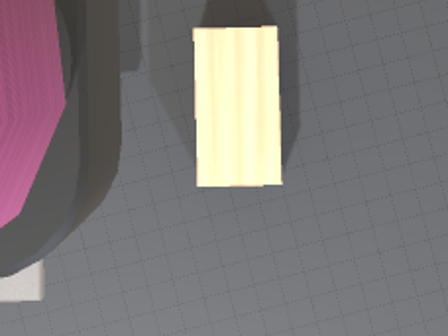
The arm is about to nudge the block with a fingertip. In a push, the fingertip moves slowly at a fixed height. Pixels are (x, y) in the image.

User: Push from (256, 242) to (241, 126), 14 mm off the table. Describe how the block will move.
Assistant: It slides along with almost no turn.
